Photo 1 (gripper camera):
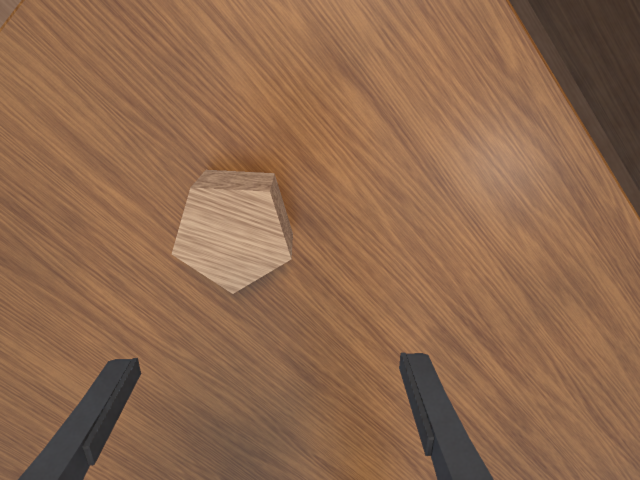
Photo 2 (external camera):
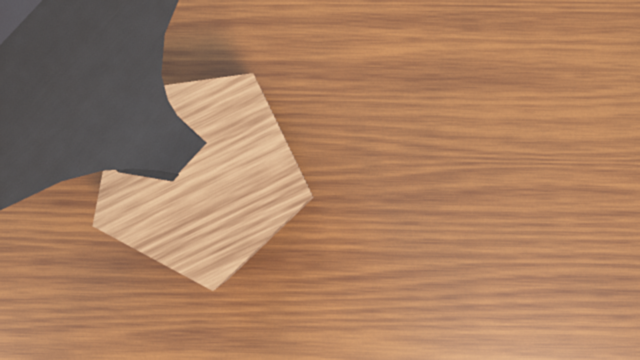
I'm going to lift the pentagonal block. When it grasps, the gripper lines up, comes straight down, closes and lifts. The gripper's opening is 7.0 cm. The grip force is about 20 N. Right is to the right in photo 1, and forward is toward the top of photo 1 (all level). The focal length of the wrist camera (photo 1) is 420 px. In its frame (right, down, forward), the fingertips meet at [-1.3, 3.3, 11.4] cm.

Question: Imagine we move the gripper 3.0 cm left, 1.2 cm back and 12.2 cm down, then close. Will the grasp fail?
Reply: No.

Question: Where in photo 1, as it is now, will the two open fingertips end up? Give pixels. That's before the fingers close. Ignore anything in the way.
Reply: [169, 232] and [298, 230]

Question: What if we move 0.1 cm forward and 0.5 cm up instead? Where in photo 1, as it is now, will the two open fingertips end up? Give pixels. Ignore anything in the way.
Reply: [132, 374] and [403, 369]

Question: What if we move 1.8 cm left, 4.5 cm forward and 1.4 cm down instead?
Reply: [56, 191] and [331, 189]
